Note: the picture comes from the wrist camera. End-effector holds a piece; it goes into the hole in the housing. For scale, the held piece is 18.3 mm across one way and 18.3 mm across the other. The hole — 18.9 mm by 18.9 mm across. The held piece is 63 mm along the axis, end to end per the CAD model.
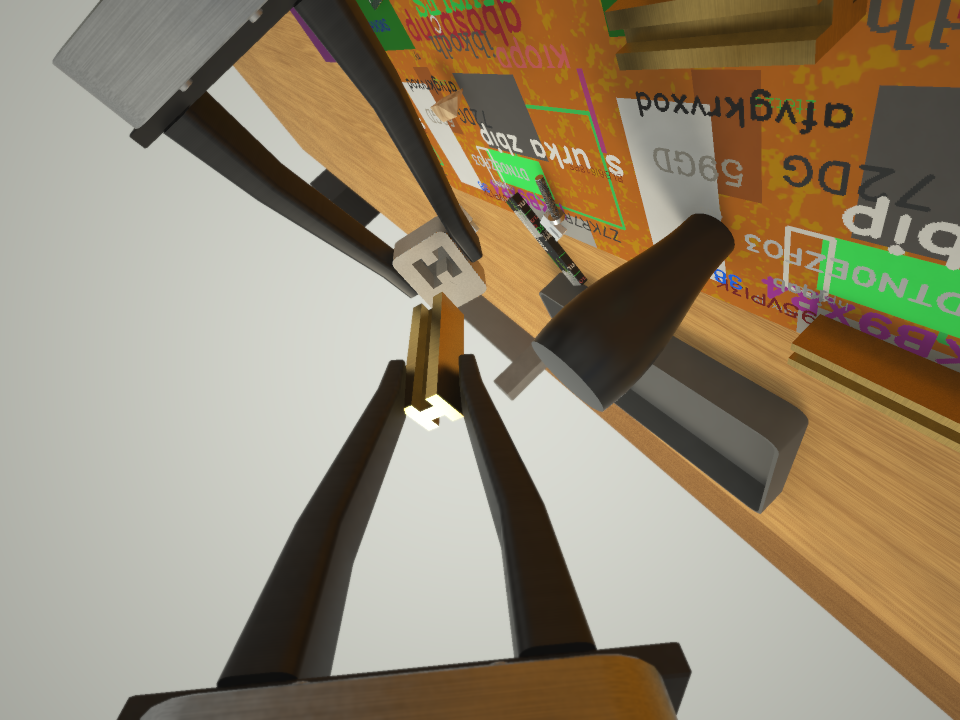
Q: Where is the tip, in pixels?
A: (438, 311)
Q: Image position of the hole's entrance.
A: (437, 268)
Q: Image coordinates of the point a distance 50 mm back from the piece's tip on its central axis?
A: (434, 388)
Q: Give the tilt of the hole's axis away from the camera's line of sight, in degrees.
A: 34°
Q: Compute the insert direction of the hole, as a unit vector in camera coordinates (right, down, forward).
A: [-0.08, -0.71, 0.70]
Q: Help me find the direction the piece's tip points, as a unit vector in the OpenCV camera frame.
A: [-0.02, -0.74, 0.67]
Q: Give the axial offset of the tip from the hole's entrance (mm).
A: 20 mm
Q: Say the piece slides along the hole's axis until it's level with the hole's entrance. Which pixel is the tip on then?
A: (438, 288)
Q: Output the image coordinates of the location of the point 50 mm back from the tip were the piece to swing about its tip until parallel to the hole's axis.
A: (439, 385)
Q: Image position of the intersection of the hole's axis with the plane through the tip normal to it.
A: (437, 290)
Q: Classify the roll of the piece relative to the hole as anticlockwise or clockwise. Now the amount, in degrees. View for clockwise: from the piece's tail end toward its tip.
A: anticlockwise, 2°
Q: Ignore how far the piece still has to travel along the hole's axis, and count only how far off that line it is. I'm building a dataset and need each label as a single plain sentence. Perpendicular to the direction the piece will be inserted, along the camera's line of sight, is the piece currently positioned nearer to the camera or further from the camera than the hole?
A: It is positioned further from the camera.
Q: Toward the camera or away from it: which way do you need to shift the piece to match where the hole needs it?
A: Toward
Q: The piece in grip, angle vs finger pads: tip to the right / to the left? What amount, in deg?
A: right, 3°
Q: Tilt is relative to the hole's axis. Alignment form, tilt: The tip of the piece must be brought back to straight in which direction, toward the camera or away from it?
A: The tip must be brought back 2° away from the camera.
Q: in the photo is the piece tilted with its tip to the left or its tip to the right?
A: right
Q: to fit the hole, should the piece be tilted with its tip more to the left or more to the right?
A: left
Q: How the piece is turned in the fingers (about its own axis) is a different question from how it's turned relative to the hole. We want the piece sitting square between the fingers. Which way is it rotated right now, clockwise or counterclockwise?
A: Right now it's rotated counterclockwise, by 31°.
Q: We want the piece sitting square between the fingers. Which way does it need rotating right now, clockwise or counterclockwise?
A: It needs rotating clockwise, by 31°.
